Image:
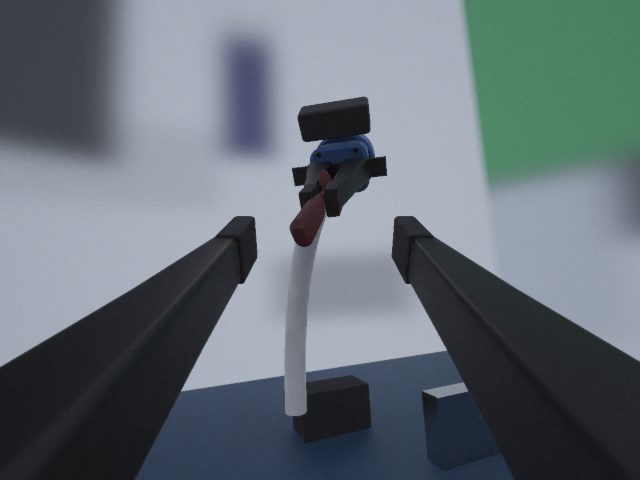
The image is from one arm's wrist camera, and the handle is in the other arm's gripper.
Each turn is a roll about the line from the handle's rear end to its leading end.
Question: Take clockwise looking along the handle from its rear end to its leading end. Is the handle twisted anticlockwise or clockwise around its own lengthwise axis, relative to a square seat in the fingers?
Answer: clockwise

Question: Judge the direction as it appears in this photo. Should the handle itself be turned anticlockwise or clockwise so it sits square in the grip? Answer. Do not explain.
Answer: clockwise

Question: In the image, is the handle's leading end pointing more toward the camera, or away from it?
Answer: toward

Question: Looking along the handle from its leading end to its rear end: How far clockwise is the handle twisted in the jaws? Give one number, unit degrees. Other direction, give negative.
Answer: -13

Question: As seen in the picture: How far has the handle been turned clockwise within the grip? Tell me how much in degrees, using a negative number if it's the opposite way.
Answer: -13
